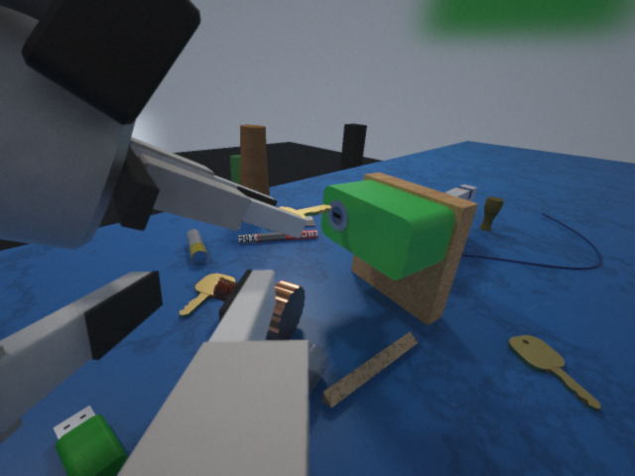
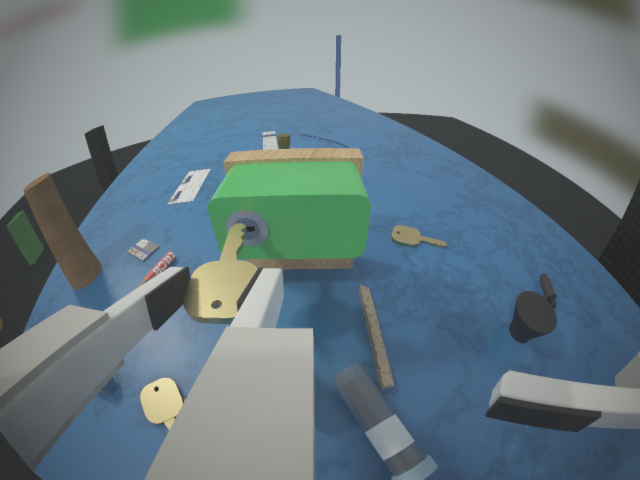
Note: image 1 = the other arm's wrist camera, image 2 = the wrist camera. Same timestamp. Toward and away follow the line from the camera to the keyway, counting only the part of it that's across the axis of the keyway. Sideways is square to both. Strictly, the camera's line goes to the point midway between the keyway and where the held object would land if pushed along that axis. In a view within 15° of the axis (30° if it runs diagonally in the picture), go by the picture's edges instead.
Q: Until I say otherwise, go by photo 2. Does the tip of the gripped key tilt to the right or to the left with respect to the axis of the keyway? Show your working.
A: Tip at (240, 225)
50 mm back along its center line: (217, 310)
If it were straight, that would be at (211, 310)
The difference has a component of 5.5 px to the right
At about 2.85 px/mm, that's 5.5 / 2.85 = 1.9 mm
Its tail end leans asin(1.9 / 50) = 2° that way, so its tip points to the left
Answer: Left
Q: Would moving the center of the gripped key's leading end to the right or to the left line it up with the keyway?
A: Right
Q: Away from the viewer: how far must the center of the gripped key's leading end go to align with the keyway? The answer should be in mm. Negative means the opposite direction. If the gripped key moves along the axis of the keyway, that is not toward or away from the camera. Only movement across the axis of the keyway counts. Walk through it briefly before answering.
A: Photo 2: tip at (240, 225), keyway at (246, 229)
Photo 1: tip at (330, 207), keyway at (337, 215)
Let g be the gap along the axis, d the offset away from photo 2's camera, and s the offset to the right in photo 2
s ≈ -3.8 mm
In photo 2 it looks -0.6 mm out along the axis: 0.62 g + 0.78 d + 0.02 s = -0.6
In photo 1 it looks -6.5 mm across the axis (down is positive): 0.6 d + 0.8 s = -6.5
Solving: g = 6.4 mm, d = -5.8 mm
Answer: 5.8
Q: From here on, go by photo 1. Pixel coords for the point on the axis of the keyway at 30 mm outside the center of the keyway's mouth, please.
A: (301, 223)
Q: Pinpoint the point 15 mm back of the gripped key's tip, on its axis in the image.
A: (313, 211)
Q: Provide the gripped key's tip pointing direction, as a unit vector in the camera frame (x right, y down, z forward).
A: [0.79, -0.22, 0.57]
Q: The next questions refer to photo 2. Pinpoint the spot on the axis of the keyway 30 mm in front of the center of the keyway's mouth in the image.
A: (233, 270)
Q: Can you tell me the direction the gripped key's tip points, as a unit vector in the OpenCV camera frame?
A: [-0.06, -0.62, 0.78]
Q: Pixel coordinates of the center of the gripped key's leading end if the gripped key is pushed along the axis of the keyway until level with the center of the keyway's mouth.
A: (242, 218)
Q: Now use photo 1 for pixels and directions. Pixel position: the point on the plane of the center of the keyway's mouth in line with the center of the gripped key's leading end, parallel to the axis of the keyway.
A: (337, 206)
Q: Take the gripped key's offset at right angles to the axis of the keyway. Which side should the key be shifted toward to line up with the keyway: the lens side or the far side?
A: the far side
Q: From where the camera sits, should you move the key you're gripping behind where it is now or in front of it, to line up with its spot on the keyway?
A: Behind
